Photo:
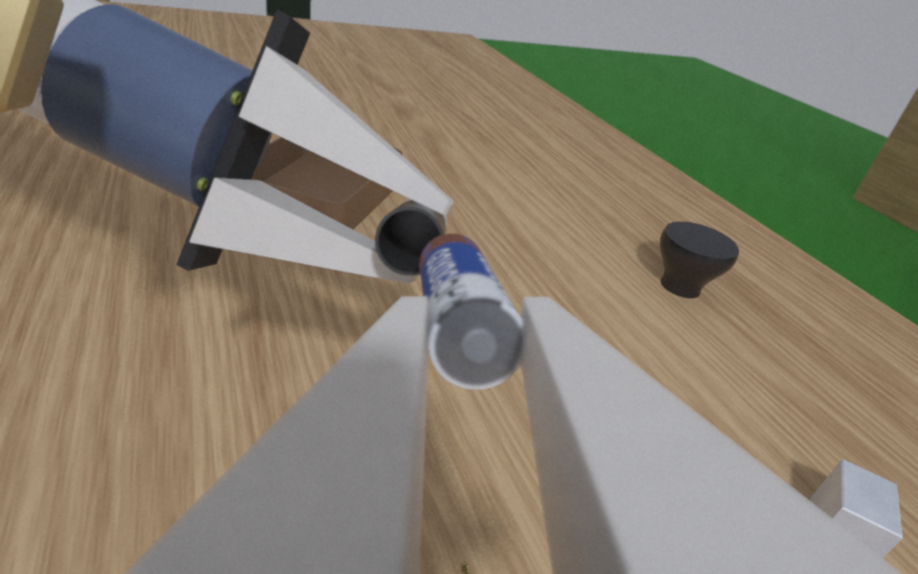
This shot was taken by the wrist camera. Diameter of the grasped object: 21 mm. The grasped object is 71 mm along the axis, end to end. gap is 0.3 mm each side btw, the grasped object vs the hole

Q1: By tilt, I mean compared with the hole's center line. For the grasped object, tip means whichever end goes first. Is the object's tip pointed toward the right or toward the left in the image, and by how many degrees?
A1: Toward the left, 5°
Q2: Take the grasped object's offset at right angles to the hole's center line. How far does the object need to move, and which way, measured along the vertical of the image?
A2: 6.1 mm toward the top
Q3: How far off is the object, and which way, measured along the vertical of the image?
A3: 6.1 mm toward the bottom
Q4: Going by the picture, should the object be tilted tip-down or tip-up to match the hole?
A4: tip-down
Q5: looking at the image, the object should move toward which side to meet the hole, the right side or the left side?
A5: the left side
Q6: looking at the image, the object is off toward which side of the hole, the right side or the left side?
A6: the right side
